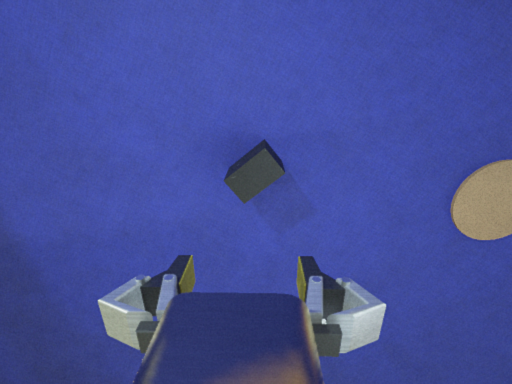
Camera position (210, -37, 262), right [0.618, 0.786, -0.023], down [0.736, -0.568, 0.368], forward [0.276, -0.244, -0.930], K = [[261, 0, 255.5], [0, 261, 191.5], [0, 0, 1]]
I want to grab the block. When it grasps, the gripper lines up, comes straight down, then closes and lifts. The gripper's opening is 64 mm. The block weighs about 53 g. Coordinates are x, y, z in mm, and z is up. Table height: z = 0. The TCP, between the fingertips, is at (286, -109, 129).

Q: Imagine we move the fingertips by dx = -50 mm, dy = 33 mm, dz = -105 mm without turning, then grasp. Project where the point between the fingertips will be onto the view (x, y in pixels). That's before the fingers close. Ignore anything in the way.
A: (245, 140)

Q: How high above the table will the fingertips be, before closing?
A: 24 mm

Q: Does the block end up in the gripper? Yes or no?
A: No
